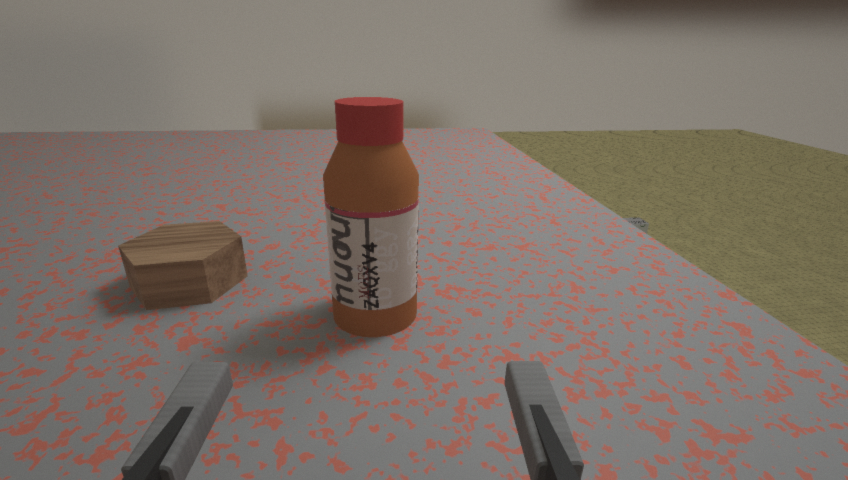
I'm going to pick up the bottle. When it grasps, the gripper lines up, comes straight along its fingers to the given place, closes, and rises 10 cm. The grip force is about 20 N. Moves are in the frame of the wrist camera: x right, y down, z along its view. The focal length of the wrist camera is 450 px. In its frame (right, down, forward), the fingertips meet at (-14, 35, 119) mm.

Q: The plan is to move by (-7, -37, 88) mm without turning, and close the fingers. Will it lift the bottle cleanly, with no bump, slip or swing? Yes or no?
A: Yes

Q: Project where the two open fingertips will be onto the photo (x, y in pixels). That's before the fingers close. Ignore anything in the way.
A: (298, 235) and (455, 236)

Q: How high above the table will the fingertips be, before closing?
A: 43 mm
